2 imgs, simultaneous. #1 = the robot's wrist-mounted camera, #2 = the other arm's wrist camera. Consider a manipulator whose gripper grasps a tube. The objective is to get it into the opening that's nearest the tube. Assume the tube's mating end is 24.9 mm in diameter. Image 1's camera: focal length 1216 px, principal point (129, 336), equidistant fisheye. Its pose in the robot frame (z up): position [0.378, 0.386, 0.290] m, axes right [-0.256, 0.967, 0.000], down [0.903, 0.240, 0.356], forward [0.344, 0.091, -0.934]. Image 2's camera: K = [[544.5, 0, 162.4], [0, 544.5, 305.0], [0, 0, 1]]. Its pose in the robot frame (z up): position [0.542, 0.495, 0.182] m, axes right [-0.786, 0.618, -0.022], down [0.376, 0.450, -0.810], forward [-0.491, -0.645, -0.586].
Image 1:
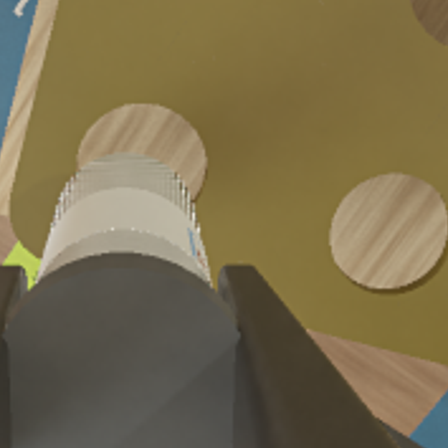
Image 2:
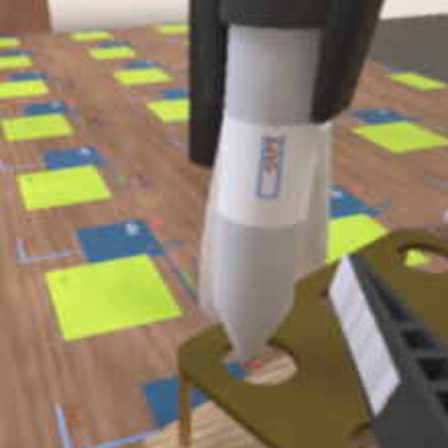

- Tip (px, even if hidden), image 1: (126, 195)
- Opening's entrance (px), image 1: (141, 167)
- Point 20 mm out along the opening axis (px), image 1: (142, 192)
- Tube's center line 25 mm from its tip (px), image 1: (125, 224)
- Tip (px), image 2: (246, 354)
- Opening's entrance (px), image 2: (260, 358)
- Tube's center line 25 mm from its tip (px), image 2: (253, 292)
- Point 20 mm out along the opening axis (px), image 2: (265, 311)
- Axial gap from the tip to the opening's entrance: 3.5 mm
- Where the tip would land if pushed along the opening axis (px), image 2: (245, 362)
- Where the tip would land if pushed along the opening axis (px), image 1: (126, 191)
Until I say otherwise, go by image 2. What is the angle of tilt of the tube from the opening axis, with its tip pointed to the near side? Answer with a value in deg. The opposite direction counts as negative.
2
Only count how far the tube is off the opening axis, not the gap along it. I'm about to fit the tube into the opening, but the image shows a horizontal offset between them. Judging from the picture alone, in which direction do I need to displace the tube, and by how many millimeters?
Right, 4.8 mm.
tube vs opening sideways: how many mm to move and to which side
4.8 mm, right
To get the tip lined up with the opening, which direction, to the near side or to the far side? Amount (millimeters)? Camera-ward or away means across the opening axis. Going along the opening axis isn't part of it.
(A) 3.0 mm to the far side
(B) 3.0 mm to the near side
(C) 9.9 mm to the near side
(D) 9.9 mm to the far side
A
